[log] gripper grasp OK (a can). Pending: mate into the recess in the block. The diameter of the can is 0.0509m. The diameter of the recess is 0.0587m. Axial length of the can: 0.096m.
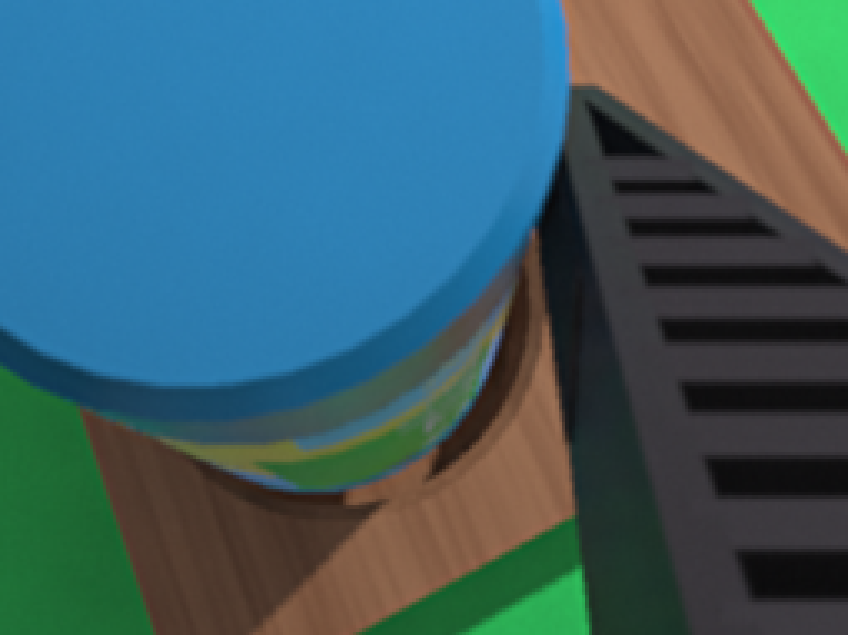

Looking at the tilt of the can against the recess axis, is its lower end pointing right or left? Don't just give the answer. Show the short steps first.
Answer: Lower end at x=324, y=302
50 mm back along its center line: x=287, y=211
If it were straight, that would be at x=333, y=210
The difference has a component of 46.1 px left
At about 9.39 px/mm, that's 46.1 / 9.39 = 4.9 mm
Its upper end leans asin(4.9 / 50) = 6° that way, so its lower end points right
Answer: Right

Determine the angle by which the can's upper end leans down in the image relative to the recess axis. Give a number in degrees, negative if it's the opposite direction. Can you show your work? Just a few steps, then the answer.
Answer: Lower end at x=324, y=302
50 mm back along its center line: x=287, y=211
If it were straight, that would be at x=333, y=210
The difference has a component of 1.6 px down in the image
At about 9.21 px/mm, that's 1.6 / 9.21 = 0.2 mm
Its upper end leans asin(0.2 / 50) = 0° that way
Answer: 0

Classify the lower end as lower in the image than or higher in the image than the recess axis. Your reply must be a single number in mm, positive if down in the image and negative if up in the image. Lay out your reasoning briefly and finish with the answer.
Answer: Lower end at x=324, y=302, recess at x=340, y=293
Gap along the axis ≈ 6.2 mm
Pushed straight in, it lands at x=323, y=310
Its miss has a component of 18.1 px down in the image
Scale that way ≈ 6.78 px/mm
Offset = 18.1 / 6.78 = 2.7 mm
Answer: 2.7

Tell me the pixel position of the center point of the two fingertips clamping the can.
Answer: x=270, y=155

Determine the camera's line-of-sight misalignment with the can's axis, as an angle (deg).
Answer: 12°
